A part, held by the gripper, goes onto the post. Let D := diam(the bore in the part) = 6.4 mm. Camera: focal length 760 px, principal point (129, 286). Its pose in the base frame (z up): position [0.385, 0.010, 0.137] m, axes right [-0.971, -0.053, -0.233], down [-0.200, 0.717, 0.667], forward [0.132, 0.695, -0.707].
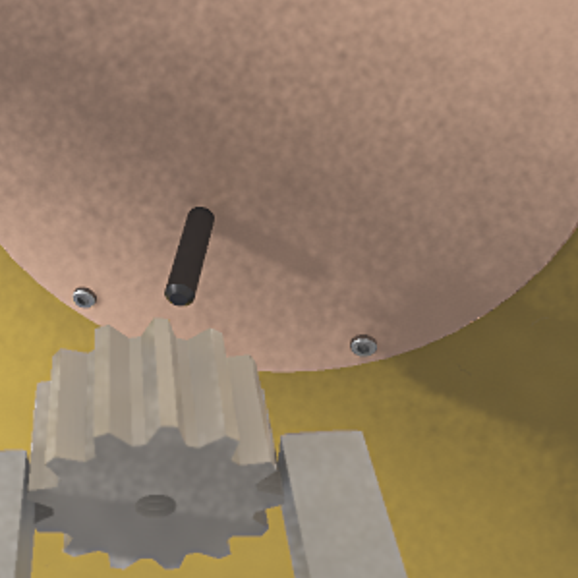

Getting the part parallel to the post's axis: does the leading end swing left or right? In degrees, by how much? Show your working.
Leading end at (149, 399)
20 mm back along its center line: (155, 502)
If it were straight, that would be at (121, 500)
The difference has a component of 32.9 px right
At about 6.61 px/mm, that's 32.9 / 6.61 = 5.0 mm
Its rear end leans asin(5.0 / 20) = 14° that way, so its leading end points left
Final answer: Right, 14 degrees
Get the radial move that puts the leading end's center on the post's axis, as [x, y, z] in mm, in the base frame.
[-0.1, 0.8, 0.0]
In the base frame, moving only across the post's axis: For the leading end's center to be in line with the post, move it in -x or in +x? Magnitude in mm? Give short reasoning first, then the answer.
Move right ≈ 0.2 mm, along [-1.00, 0.09, 0.00]
Move away from the camera ≈ 0.8 mm, along [0.09, 1.00, 0.00]
x: 0.2 × -1.0 + 0.8 × 0.09 = -0.1 mm
Final answer: -x, 0.1 mm
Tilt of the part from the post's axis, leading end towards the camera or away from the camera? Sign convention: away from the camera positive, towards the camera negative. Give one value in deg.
+4
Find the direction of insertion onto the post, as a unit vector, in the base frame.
[0.00, 0.00, -1.00]
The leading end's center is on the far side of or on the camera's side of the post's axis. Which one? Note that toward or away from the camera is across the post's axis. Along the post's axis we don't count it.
Camera's side
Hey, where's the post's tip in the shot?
(178, 299)
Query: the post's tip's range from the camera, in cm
14.9 cm
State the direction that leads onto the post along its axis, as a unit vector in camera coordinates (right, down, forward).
[0.23, -0.67, 0.71]
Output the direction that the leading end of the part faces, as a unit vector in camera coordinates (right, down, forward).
[-0.02, -0.67, 0.75]
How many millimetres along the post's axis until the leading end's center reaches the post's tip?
25.9 mm
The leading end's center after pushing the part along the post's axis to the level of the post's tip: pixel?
(178, 296)
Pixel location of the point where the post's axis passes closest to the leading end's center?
(149, 402)
